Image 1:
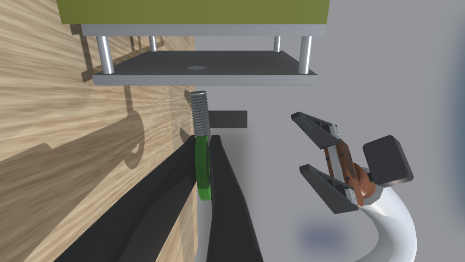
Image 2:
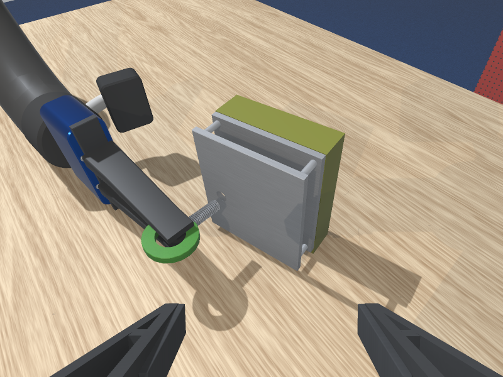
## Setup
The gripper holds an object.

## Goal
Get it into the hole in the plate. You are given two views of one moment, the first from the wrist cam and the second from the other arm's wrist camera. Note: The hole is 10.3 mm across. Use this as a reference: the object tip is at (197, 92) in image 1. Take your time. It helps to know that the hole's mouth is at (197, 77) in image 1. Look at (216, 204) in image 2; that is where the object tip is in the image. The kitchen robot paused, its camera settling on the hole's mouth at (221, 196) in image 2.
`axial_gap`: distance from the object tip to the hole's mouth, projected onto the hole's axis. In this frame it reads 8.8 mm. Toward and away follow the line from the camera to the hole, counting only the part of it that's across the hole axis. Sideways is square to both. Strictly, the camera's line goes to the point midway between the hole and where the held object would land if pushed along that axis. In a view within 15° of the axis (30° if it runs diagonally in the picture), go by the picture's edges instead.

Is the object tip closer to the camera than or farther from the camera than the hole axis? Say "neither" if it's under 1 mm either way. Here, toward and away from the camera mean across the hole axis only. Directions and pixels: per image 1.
Farther
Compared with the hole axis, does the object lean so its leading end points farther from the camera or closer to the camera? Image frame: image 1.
Farther
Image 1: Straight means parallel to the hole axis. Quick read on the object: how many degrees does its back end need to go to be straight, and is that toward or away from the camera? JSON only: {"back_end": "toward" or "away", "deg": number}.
{"back_end": "away", "deg": 7}
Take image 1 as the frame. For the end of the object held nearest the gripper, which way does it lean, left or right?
right
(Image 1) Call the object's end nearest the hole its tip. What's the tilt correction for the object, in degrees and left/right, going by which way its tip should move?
3° right
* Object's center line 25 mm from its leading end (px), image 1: (202, 134)
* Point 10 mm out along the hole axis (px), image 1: (198, 95)
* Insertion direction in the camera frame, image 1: [0.00, -0.91, -0.41]
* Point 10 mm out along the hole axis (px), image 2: (213, 204)
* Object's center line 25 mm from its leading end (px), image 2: (192, 222)
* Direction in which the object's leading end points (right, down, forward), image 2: [0.68, -0.51, 0.52]
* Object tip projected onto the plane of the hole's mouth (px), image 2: (223, 197)
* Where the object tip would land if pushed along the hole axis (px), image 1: (197, 76)
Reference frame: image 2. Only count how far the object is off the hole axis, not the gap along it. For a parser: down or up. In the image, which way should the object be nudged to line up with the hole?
up
